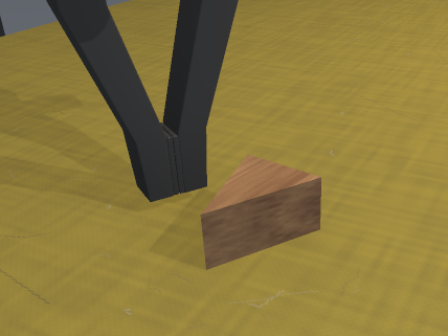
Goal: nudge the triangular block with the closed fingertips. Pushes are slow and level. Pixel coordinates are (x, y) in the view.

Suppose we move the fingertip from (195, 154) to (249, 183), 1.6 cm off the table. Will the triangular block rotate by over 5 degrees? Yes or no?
Yes
